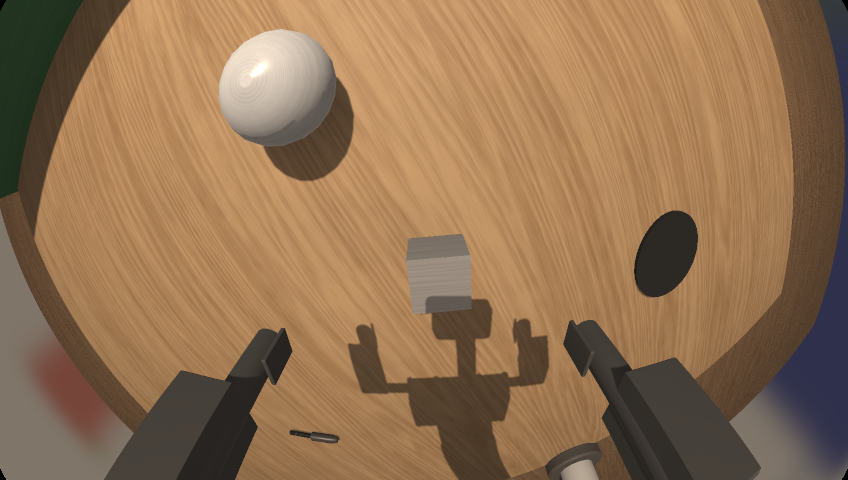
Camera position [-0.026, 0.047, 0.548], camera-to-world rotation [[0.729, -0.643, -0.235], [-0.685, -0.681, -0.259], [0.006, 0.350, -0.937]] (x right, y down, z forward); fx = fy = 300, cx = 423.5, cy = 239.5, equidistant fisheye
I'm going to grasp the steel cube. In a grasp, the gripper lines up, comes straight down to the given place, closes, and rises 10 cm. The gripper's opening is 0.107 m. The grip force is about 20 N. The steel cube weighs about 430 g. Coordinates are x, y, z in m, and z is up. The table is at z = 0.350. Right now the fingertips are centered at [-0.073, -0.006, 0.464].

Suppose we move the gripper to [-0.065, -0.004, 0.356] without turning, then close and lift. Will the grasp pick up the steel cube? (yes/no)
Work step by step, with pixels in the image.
Open fingertips: [353, 231] and [508, 227]
Their height above the table: 0.006 m
Way in: clear.
The fingers overlap it by 0.032 m from their tips.
They meet a corner or a slope.
That's too steep for friction to hold.
Answer: no

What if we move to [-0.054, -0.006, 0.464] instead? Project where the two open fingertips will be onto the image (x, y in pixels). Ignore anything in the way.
[316, 313] and [604, 300]

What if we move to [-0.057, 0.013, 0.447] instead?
[290, 264] and [559, 257]

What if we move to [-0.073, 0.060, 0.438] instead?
[209, 205] and [449, 190]

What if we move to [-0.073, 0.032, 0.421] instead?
[265, 235] and [486, 228]

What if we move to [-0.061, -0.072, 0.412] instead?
[426, 339] and [592, 325]

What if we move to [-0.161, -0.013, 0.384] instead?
[277, 335] and [417, 339]

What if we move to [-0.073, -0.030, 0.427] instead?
[353, 324] and [559, 314]

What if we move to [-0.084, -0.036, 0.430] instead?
[348, 345] and [550, 336]
